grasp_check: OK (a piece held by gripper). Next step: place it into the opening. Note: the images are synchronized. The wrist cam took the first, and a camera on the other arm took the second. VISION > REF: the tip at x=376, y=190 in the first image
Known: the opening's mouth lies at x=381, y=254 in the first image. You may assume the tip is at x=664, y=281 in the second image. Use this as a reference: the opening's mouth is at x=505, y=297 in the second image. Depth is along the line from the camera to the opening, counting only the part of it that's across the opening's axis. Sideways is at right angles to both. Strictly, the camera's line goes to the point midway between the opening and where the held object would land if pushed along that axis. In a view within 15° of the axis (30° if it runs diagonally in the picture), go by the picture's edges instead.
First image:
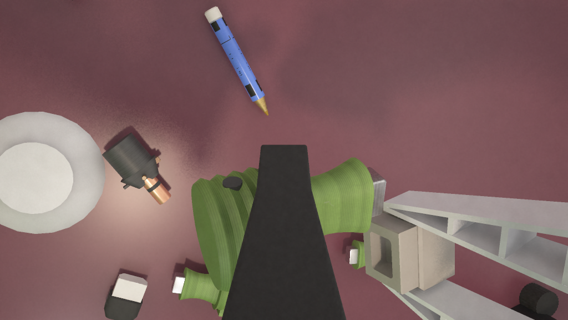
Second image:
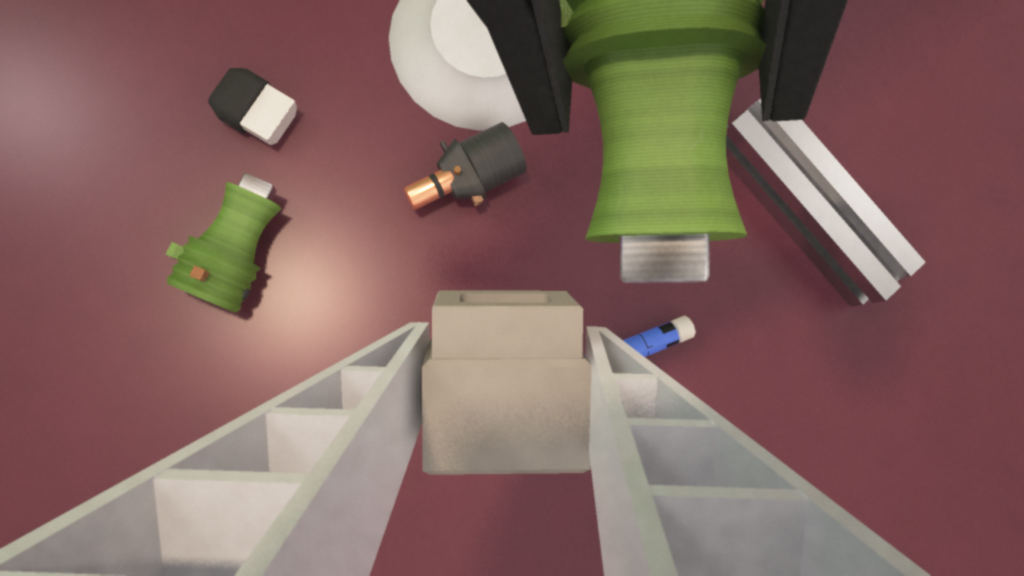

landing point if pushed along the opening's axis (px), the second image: x=664, y=300
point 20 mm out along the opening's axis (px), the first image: x=338, y=273
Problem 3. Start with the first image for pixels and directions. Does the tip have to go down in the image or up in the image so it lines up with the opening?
down
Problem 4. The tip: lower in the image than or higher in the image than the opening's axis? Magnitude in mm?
higher, 21.4 mm
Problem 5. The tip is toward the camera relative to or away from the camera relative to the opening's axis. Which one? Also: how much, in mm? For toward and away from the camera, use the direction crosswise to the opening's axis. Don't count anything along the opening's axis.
toward, 16.4 mm
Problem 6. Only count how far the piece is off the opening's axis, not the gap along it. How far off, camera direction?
16.4 mm too close to the camera.
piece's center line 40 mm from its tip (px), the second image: x=662, y=47
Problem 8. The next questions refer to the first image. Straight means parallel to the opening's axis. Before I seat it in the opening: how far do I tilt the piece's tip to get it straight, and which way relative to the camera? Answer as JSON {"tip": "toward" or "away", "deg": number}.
{"tip": "away", "deg": 7}
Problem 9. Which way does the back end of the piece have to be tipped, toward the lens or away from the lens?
Toward the lens
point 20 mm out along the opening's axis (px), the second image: x=506, y=179
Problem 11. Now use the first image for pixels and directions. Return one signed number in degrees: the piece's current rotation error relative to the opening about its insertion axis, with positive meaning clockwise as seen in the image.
16
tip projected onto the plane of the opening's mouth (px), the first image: x=383, y=188
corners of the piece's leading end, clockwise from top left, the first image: x=370, y=166, x=386, y=180, x=382, y=214, x=366, y=199
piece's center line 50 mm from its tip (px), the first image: x=237, y=227
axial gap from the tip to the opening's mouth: 3.2 mm
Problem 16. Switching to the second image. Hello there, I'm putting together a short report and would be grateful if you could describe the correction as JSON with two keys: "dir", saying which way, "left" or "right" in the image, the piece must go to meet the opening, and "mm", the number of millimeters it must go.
{"dir": "left", "mm": 27.0}
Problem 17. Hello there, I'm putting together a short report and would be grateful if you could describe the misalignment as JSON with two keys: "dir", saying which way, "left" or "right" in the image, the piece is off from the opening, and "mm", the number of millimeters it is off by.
{"dir": "right", "mm": 27.0}
